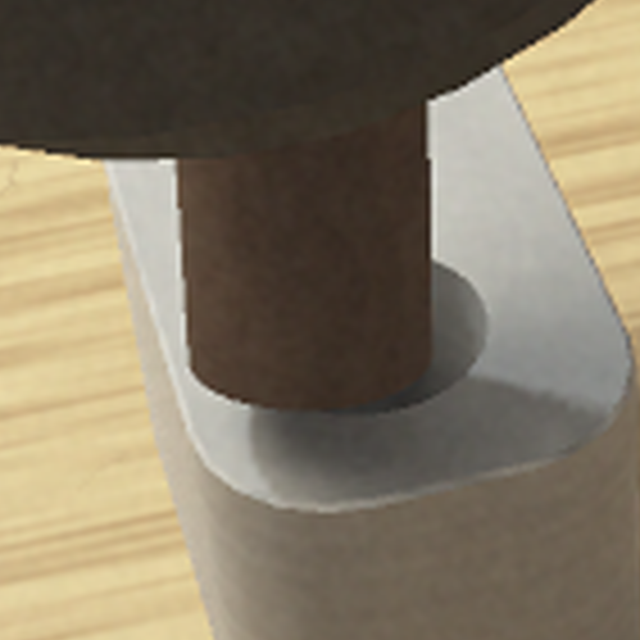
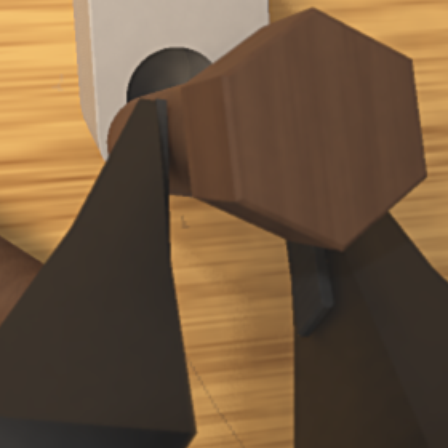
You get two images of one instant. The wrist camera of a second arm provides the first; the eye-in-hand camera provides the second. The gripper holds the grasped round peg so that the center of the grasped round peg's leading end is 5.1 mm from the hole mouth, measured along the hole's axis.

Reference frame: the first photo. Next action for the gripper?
Swing the grasped round peg's rear end 4° left and 16° towards the camera, pivoting on its leading end. Move the grasped round peg 0.4 cm right and 0.8 cm away from the camera. Then guide it straight in.

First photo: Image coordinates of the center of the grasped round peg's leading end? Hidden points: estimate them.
(310, 354)

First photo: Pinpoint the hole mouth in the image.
(365, 330)

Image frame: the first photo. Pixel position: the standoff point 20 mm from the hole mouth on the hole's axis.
(340, 102)

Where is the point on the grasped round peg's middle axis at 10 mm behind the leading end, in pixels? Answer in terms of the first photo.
(305, 217)

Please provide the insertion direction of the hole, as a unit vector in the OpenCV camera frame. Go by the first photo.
[0.06, 0.67, 0.74]

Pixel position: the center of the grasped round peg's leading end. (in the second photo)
(154, 143)

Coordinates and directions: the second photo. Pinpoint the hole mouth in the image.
(175, 96)

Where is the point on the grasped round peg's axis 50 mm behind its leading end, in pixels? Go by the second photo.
(276, 132)

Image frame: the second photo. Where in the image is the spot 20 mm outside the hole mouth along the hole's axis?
(202, 120)

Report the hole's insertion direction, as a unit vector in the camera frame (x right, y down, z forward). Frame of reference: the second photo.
[-0.17, -0.17, 0.97]

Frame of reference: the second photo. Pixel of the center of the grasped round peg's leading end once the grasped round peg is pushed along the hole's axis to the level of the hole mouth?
(148, 136)

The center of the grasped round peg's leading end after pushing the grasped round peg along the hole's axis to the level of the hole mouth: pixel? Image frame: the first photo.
(317, 409)

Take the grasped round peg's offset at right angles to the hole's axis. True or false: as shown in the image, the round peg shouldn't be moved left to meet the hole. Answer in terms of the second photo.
True

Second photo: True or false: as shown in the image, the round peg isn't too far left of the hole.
False
